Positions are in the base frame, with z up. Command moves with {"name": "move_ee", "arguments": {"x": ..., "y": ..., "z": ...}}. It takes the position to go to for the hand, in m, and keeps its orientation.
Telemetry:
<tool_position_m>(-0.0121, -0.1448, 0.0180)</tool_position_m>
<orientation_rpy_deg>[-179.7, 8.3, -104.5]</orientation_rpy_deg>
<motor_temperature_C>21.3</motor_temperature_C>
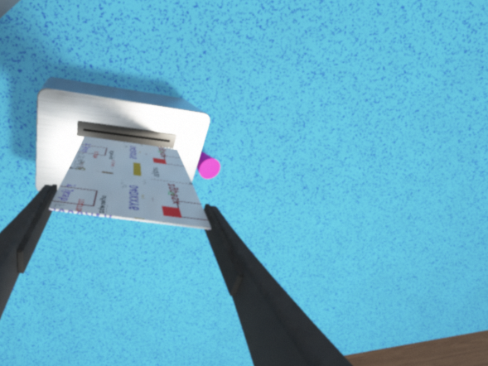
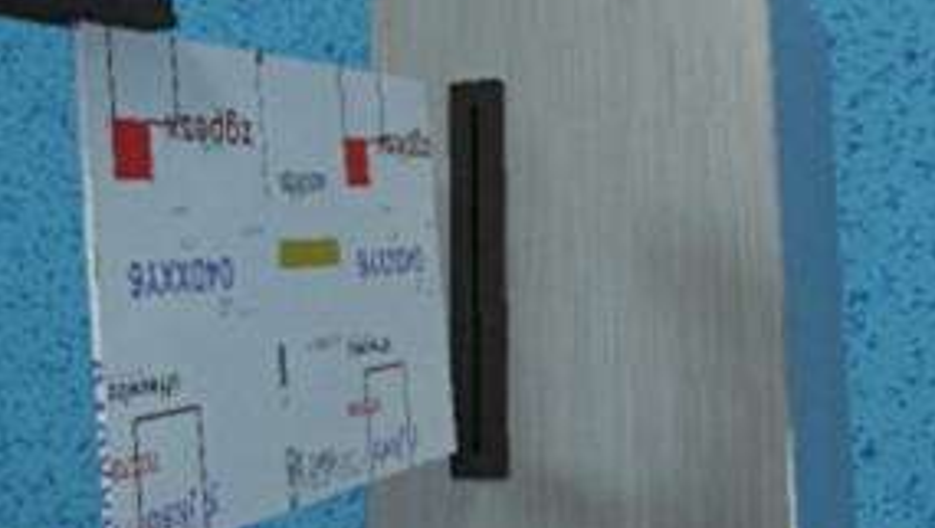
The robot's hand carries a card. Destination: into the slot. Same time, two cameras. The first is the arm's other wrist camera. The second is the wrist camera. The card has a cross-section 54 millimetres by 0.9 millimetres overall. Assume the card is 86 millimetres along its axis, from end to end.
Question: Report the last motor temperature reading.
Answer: 21.3 C
